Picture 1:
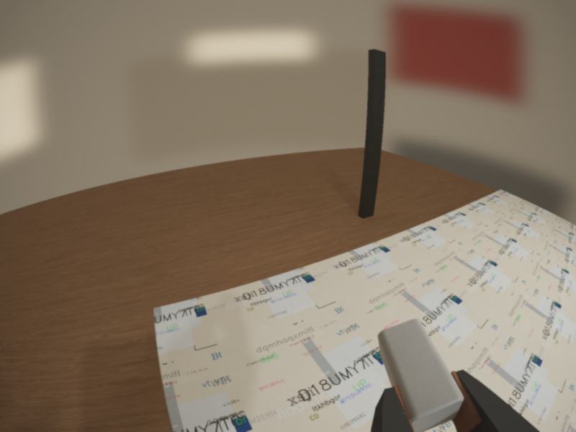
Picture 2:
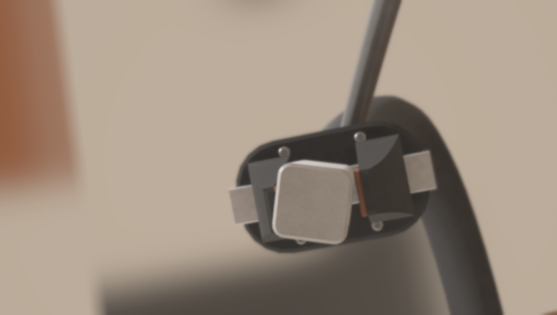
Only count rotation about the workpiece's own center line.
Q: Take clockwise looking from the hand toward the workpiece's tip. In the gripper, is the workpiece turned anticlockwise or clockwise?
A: anticlockwise
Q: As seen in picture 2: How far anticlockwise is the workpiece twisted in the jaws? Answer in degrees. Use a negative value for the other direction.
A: -18
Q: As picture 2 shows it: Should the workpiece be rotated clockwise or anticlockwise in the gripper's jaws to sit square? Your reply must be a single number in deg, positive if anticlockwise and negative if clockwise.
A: 18
